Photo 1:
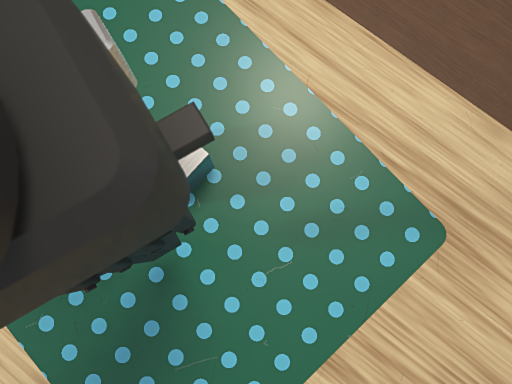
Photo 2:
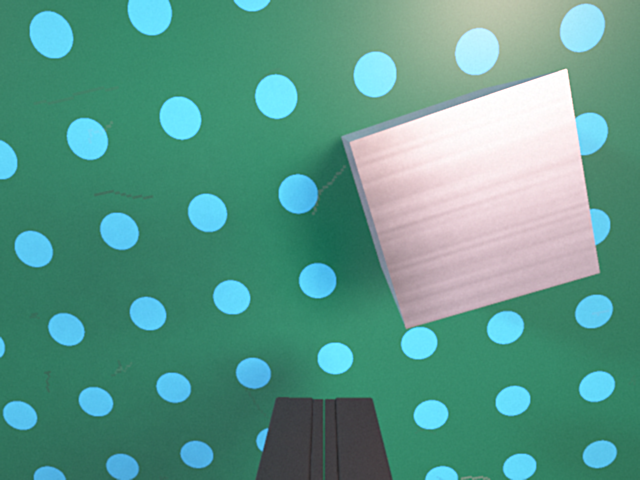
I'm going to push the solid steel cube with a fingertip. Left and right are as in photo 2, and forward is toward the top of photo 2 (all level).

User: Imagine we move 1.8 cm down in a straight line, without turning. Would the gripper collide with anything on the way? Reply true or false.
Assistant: false
